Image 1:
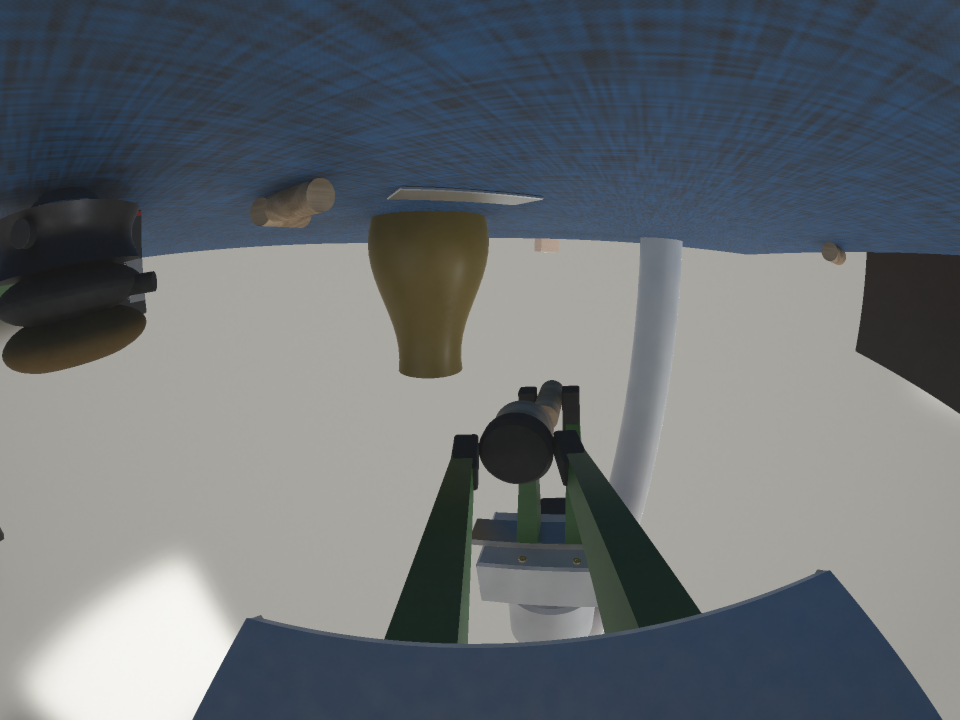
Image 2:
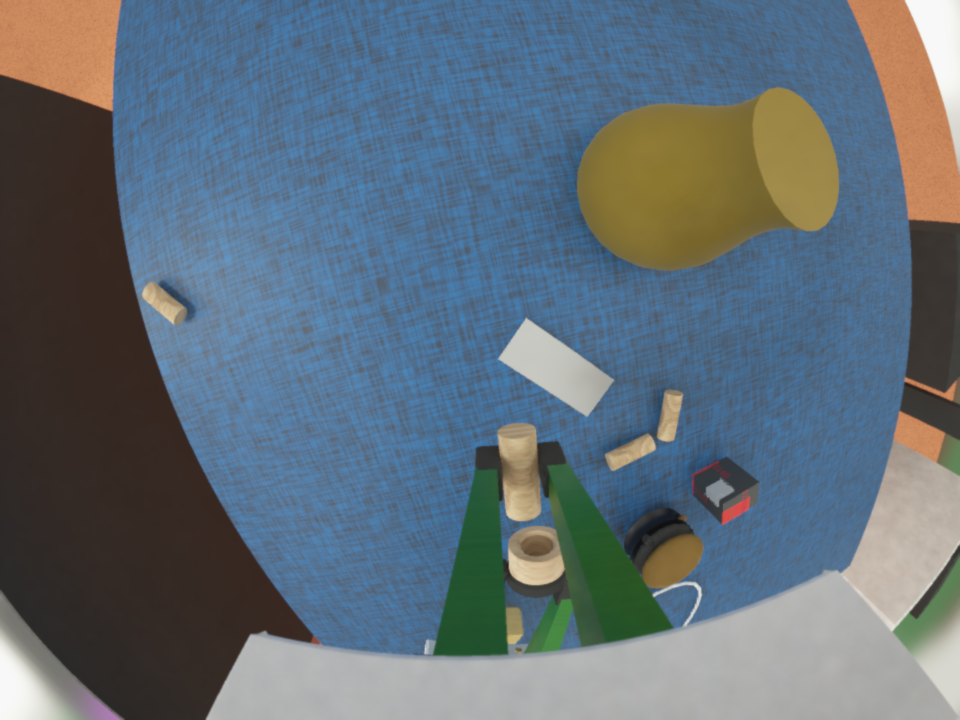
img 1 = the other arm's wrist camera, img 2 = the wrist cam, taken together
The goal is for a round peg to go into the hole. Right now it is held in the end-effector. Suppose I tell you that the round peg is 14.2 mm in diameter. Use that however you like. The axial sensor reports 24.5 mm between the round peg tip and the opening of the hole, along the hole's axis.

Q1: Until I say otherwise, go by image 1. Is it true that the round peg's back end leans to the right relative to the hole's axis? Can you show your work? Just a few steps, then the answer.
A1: Tip at [544, 418]
30 mm back along its center line: [551, 395]
If it were straight, that would be at [549, 396]
The difference has a component of 1.8 px to the right
At about 1.75 px/mm, that's 1.8 / 1.75 = 1.0 mm
Its back end leans asin(1.0 / 30) = 2° that way, so its tip points to the left
Answer: yes
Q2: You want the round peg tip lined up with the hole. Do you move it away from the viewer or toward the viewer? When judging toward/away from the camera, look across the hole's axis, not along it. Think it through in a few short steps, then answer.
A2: Image 1: tip at [544, 418], hole at [523, 428]
Image 2: tip at [523, 510], hole at [537, 543]
Let g be the gap along the axis, d the offset away from image 1's camera, and s the offset to the right in image 1
s ≈ 7.9 mm
In image 1 it looks 7.7 mm out along the axis: 0.46 g - 0.89 d + 0.04 s = 7.7
In image 2 it looks 13.6 mm out along the axis: 0.75 g - 0.61 d - 0.26 s = 13.6
Solving: g = 24.4 mm, d = 4.3 mm
Answer: toward
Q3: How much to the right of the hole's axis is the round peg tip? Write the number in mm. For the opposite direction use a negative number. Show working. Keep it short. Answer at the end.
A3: Tip at [544, 418], hole at [523, 428]
Gap along the axis ≈ 24.5 mm
Pushed straight in, it lands at [538, 441]
Its miss has a component of 17.8 px to the right
Scale that way ≈ 2.26 px/mm
Offset = 17.8 / 2.26 = 7.9 mm
Answer: 7.9
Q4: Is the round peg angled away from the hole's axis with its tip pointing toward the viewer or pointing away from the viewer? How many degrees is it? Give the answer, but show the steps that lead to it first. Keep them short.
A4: Tip at [544, 418]
30 mm back along its center line: [551, 395]
If it were straight, that would be at [549, 396]
The difference has a component of 1.4 px toward the viewer
At about 1.63 px/mm, that's 1.4 / 1.63 = 0.9 mm
Its back end leans asin(0.9 / 30) = 2° that way, so its tip points away from the viewer
Answer: 2° away
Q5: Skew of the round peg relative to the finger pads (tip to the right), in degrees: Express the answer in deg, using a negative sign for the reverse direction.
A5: -3
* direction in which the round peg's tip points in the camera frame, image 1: [-0.28, 0.30, -0.91]
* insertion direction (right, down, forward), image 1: [-0.25, 0.28, -0.93]
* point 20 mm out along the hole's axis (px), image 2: [536, 508]
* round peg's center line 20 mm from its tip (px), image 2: [520, 468]
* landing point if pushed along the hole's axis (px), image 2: [524, 553]
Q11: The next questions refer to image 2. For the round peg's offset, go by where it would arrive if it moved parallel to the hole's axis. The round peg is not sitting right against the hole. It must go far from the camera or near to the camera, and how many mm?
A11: Far from the camera, by 7.1 mm.
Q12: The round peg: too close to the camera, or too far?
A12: Too close
